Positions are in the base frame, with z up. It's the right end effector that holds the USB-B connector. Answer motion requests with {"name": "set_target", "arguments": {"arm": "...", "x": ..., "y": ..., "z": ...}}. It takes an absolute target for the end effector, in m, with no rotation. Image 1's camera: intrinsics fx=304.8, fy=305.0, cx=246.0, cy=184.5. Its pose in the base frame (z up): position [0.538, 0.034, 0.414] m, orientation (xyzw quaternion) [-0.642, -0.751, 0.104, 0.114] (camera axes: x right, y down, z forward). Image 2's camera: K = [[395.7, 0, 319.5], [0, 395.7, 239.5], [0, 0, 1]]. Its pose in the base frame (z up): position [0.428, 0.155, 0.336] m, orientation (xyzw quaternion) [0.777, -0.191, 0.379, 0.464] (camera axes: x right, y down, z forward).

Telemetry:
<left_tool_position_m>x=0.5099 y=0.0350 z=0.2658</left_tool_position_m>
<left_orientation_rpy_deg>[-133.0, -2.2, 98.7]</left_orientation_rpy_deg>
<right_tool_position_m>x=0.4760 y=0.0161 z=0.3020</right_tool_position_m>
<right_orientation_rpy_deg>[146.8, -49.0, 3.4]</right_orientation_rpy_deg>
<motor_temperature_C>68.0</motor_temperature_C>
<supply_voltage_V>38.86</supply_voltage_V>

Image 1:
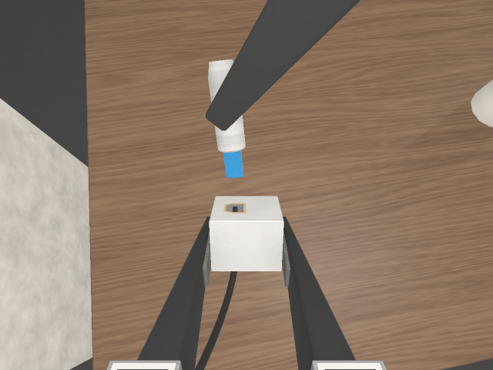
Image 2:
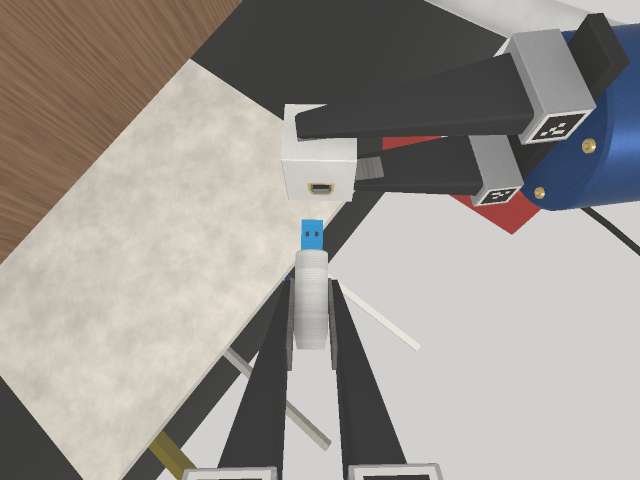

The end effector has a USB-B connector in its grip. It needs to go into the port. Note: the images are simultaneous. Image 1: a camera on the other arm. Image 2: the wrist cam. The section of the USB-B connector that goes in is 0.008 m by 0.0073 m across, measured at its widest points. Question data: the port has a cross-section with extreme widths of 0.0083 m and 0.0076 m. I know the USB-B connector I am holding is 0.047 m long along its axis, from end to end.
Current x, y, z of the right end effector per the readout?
x=0.4760 y=0.0161 z=0.3020

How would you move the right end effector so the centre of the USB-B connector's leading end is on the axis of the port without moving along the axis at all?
{"name": "set_target", "arguments": {"arm": "right", "x": 0.4779, "y": 0.0161, "z": 0.3043}}
